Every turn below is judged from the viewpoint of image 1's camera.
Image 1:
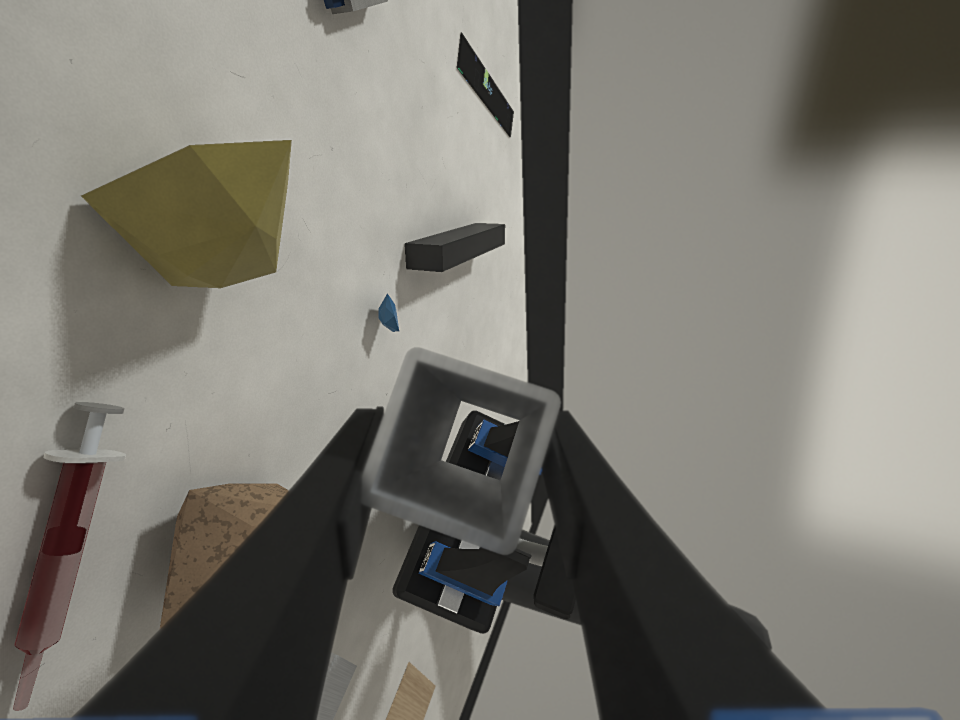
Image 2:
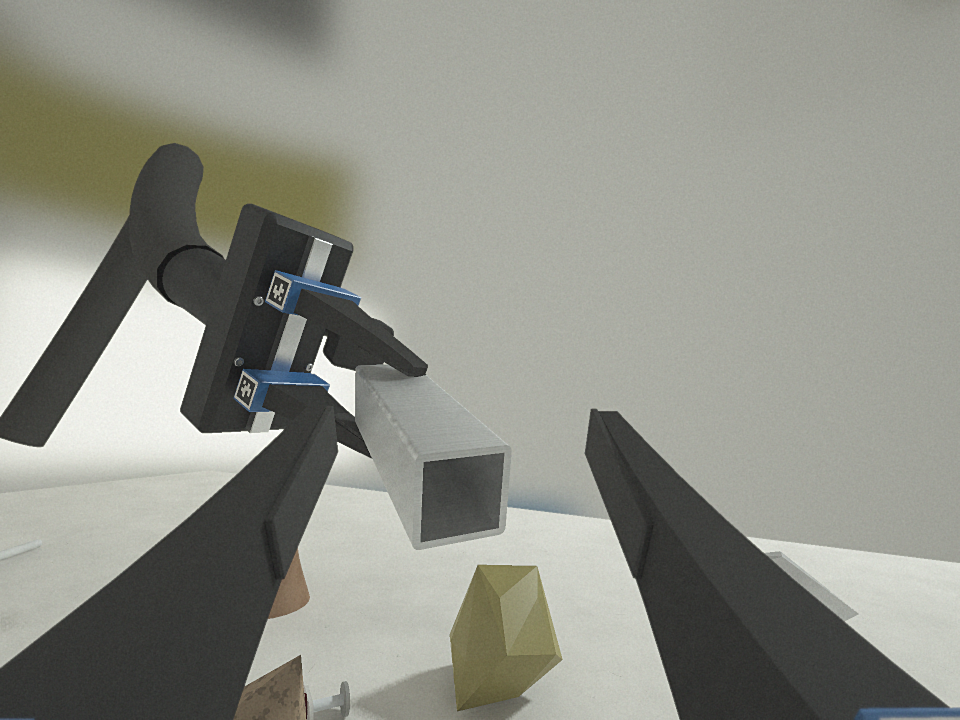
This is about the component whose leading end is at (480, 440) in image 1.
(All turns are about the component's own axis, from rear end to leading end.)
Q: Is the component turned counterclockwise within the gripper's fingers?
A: No
